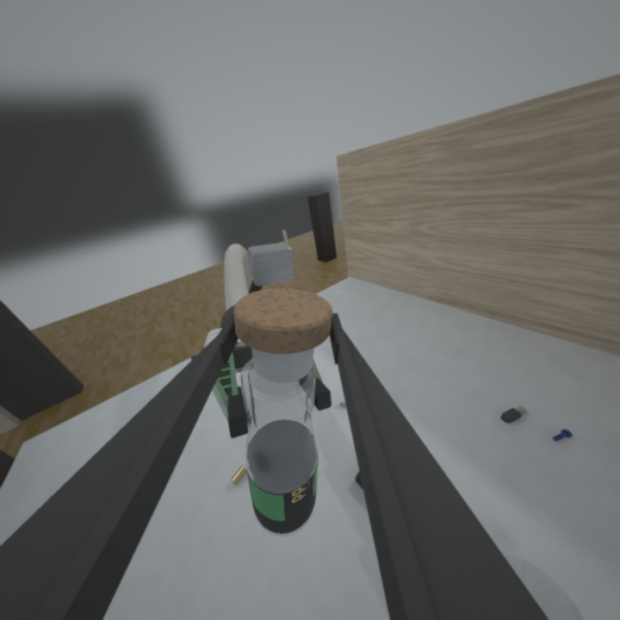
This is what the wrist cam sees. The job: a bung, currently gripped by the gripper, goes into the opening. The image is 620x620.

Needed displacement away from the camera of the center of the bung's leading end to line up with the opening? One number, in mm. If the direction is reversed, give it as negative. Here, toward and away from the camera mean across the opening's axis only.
2.7
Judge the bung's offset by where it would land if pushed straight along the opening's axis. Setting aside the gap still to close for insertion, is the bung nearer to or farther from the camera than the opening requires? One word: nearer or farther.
nearer
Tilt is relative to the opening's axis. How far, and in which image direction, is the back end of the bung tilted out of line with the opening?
2.5° to the right
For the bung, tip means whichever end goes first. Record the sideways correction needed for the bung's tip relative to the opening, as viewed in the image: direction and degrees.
Right, 2.5°
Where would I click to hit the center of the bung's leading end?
[283, 362]
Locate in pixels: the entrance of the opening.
[278, 371]
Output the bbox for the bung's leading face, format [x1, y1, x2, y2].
[253, 345, 311, 382]
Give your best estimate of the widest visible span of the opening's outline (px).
61
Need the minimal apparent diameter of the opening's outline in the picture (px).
41
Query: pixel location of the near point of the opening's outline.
[279, 394]
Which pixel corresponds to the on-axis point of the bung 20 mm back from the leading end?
[283, 325]
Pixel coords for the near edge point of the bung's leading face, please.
[284, 382]
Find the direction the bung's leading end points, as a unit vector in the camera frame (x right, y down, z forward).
[-0.05, 0.91, 0.41]
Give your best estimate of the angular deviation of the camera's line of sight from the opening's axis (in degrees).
48.7
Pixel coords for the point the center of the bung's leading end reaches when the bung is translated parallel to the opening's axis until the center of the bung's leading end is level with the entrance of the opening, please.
[283, 374]
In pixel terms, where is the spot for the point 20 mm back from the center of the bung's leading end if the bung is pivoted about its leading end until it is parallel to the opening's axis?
[281, 326]
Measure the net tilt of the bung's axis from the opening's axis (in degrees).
2.7
